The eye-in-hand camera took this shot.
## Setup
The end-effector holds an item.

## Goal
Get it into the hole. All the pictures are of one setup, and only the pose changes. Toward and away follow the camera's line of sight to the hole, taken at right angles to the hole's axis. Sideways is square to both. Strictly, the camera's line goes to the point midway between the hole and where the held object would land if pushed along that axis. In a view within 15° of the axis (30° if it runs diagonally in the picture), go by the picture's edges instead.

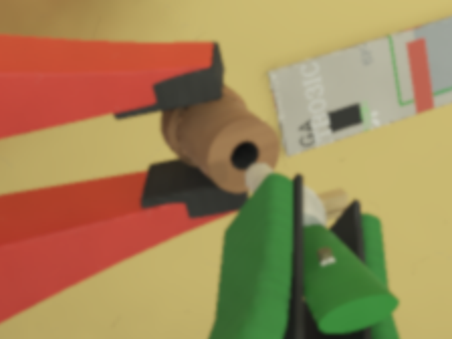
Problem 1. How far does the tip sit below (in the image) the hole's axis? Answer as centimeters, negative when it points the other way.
0.13
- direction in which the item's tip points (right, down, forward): [-0.25, -0.16, 0.96]

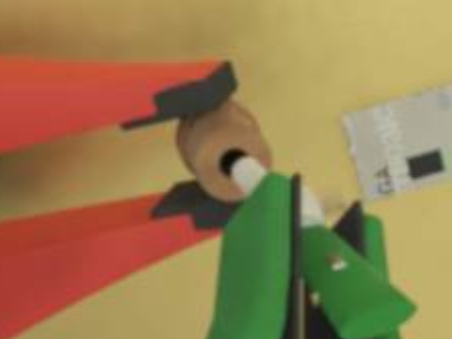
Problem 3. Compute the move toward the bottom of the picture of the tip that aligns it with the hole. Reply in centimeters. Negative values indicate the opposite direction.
0.10
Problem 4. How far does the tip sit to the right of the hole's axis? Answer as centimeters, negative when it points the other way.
0.04
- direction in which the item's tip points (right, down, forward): [-0.33, -0.20, 0.92]

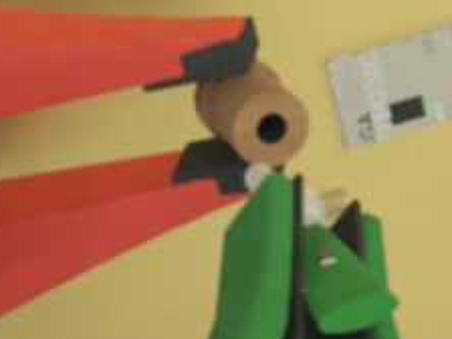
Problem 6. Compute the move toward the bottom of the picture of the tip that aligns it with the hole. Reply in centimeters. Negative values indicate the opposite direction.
-0.79
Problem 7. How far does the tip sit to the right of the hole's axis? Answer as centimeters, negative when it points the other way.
-0.36
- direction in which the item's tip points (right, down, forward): [-0.25, -0.16, 0.96]

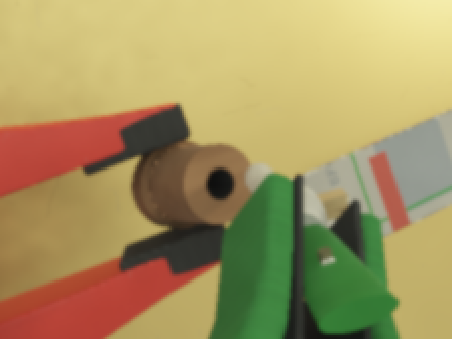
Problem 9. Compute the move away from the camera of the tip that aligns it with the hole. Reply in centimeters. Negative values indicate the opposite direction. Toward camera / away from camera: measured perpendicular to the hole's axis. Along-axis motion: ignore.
-0.41
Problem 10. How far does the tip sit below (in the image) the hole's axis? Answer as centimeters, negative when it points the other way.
-0.11
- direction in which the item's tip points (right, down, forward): [-0.25, -0.16, 0.96]

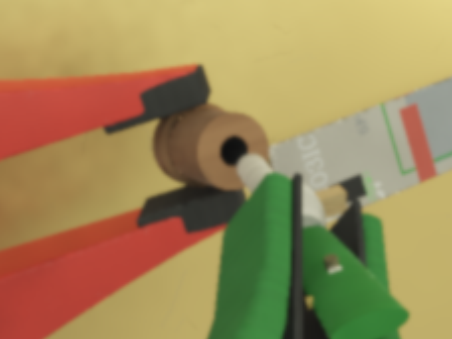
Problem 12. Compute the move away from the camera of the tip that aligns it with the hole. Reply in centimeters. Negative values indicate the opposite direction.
0.04
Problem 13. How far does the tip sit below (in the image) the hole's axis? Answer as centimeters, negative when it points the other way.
0.23
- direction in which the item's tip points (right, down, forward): [-0.30, -0.22, 0.93]

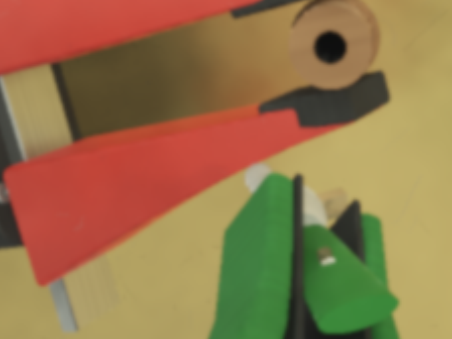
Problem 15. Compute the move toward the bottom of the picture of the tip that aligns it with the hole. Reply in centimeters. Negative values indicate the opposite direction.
-2.39
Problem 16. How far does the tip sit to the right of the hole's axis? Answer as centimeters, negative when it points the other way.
-1.29
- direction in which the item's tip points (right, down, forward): [-0.25, -0.16, 0.96]

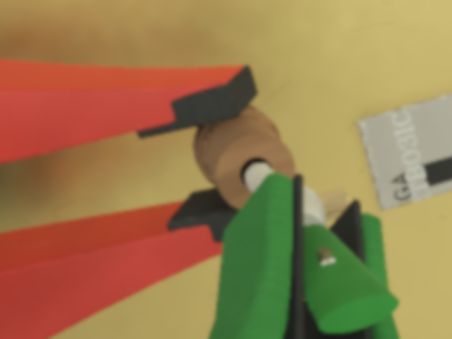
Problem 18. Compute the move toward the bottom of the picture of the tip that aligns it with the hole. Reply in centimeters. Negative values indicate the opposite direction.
0.00
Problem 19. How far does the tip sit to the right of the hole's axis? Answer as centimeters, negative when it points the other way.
0.00
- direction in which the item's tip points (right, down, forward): [-0.25, -0.16, 0.96]

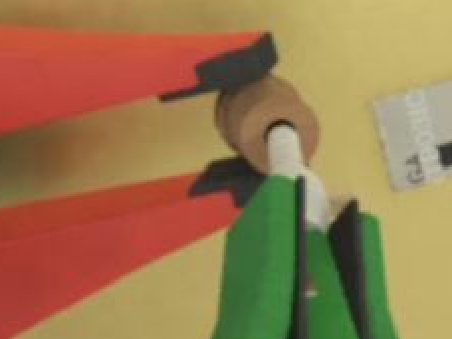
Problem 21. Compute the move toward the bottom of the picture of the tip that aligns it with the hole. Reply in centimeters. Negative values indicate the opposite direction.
-0.03
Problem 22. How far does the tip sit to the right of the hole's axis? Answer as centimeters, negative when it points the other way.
-0.01
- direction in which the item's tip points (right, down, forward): [-0.10, -0.40, 0.91]
